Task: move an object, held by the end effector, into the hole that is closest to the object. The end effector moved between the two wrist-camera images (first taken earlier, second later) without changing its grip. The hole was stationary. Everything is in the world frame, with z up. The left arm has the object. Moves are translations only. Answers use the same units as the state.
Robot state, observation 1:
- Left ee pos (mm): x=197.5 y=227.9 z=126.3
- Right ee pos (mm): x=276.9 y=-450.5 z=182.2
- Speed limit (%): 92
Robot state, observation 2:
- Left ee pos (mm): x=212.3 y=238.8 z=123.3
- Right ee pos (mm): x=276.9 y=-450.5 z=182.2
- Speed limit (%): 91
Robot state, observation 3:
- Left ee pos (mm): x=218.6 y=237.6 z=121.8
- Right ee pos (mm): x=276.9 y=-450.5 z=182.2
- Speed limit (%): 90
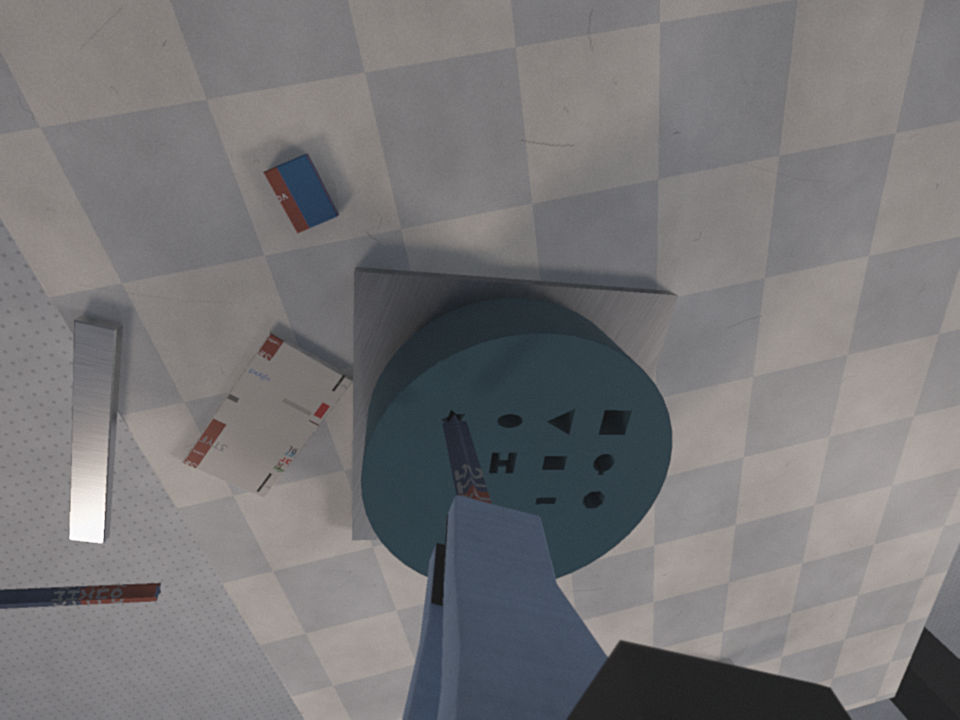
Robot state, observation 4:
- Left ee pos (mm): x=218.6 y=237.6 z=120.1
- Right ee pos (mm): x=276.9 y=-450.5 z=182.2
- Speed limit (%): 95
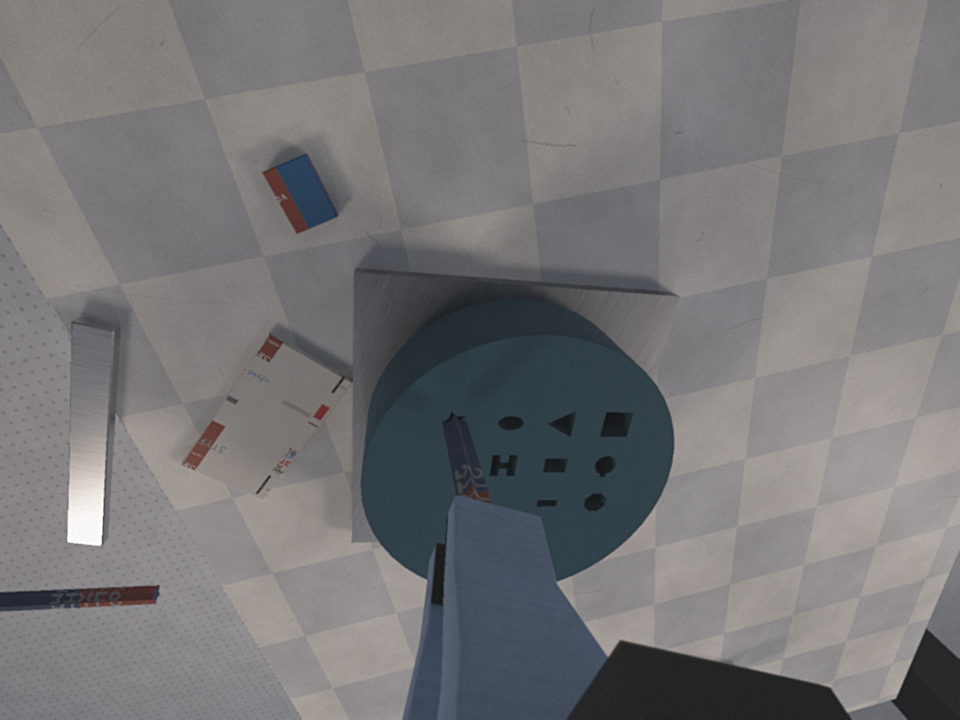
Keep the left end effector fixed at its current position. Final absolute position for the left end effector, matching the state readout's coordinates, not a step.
x=218.6 y=237.6 z=120.1
